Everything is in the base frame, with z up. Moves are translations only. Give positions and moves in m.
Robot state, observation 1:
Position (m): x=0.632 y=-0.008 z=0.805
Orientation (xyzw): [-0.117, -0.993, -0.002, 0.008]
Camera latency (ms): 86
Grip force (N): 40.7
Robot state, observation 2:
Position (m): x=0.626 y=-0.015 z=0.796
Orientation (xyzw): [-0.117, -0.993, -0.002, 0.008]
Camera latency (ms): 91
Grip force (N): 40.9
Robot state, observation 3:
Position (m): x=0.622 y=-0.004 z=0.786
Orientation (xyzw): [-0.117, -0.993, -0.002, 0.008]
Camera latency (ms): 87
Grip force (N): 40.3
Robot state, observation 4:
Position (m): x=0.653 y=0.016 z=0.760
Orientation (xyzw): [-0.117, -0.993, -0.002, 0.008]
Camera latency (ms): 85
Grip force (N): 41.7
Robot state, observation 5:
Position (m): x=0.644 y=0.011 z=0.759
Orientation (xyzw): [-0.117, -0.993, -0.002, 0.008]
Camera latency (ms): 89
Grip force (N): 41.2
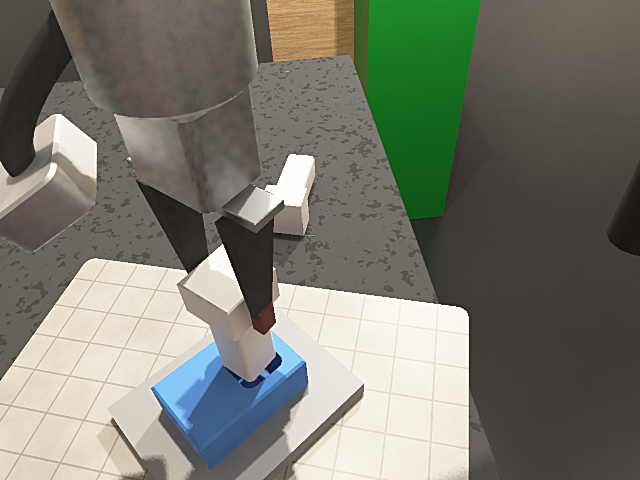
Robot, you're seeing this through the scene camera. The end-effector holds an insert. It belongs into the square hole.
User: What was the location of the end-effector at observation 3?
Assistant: x=0.622 y=-0.004 z=0.786

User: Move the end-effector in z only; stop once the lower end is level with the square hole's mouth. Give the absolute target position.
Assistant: x=0.644 y=0.011 z=0.755
